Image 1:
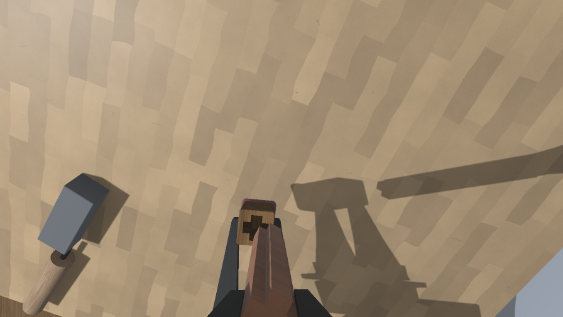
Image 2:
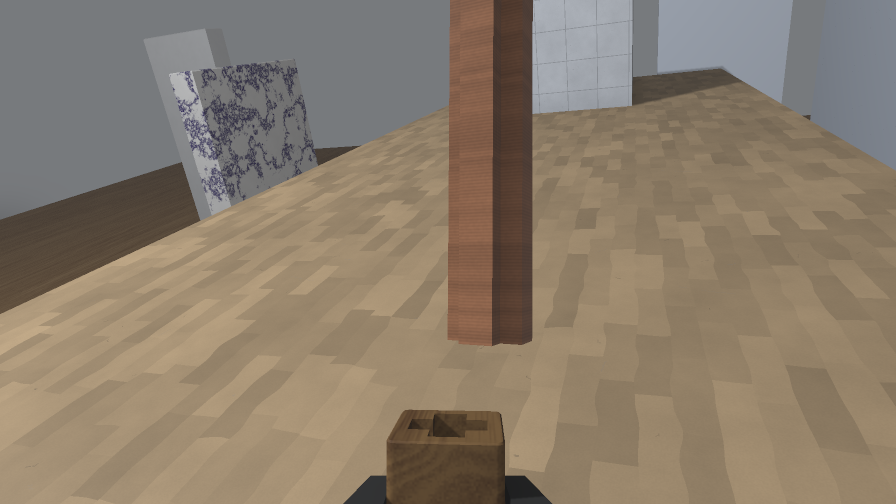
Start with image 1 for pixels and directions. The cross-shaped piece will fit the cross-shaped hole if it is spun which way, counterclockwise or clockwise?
counterclockwise
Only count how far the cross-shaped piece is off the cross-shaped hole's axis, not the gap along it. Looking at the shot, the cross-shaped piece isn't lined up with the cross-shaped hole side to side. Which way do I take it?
Left
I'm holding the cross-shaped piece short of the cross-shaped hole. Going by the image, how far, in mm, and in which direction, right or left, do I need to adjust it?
9 mm, left
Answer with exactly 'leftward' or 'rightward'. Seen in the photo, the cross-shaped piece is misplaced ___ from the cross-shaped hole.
rightward
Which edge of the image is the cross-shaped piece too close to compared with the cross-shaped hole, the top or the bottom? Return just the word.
bottom
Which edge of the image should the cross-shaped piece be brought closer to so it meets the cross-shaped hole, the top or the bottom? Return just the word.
top
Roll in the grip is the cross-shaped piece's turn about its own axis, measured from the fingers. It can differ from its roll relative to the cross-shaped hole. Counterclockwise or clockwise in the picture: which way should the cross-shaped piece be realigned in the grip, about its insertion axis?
counterclockwise
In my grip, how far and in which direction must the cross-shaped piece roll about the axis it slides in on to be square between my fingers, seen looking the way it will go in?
27° counterclockwise
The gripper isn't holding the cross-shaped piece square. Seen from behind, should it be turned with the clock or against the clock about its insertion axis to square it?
It should be turned against the clock.
